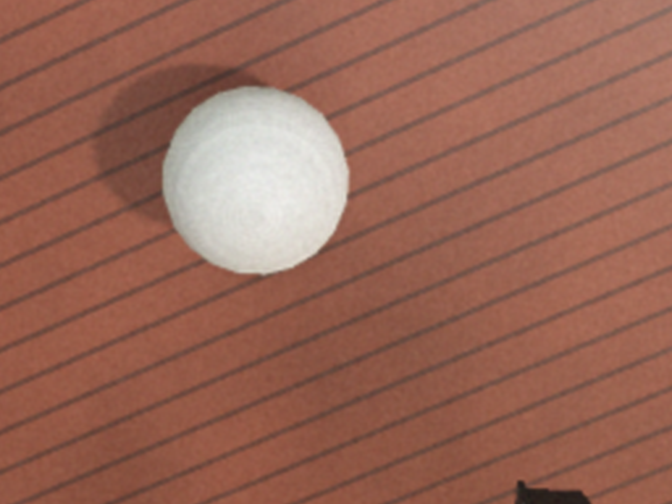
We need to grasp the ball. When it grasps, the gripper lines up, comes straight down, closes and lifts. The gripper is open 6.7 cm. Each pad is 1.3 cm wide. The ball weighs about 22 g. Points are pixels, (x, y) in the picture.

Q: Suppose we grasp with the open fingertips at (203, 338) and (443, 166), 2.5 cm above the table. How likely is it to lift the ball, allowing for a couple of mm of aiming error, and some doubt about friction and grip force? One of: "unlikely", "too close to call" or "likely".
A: unlikely
